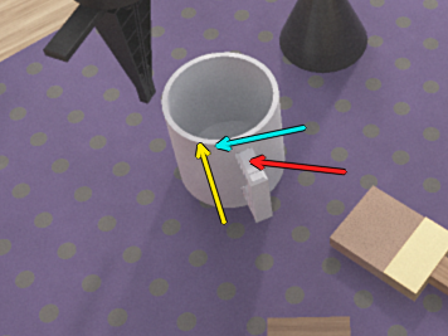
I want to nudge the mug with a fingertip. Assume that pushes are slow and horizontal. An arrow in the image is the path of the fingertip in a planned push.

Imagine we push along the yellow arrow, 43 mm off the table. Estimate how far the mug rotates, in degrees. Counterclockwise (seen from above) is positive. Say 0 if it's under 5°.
-31
